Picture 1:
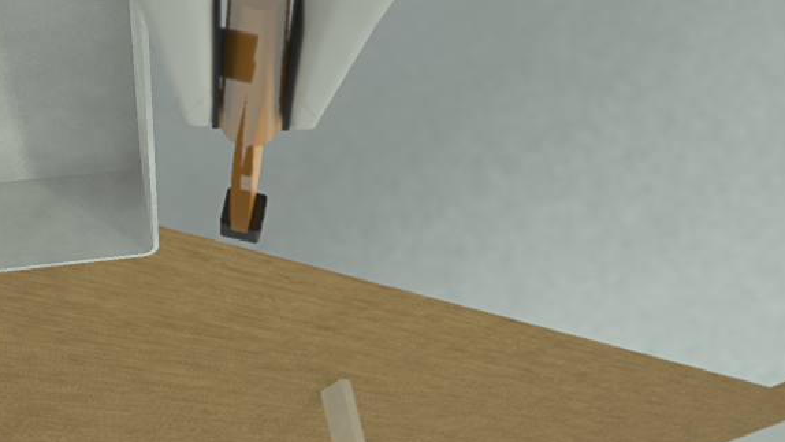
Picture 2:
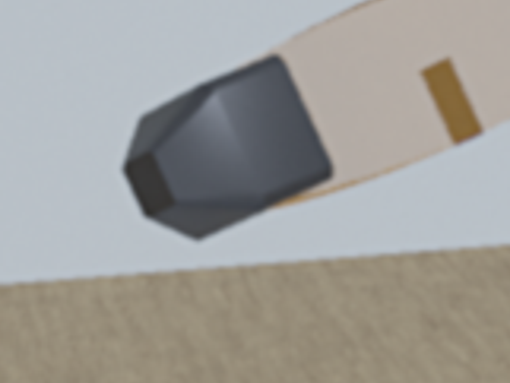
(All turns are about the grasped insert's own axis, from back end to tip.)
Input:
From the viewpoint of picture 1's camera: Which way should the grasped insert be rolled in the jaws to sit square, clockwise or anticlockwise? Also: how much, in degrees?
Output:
anticlockwise, 11°

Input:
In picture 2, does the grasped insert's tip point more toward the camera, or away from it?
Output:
toward

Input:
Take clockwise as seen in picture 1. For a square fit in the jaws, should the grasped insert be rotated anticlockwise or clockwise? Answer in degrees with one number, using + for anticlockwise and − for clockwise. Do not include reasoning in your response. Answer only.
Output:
11

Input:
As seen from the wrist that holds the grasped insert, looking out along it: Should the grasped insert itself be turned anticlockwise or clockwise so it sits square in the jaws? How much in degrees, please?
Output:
anticlockwise, 11°

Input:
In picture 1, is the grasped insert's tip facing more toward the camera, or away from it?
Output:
away
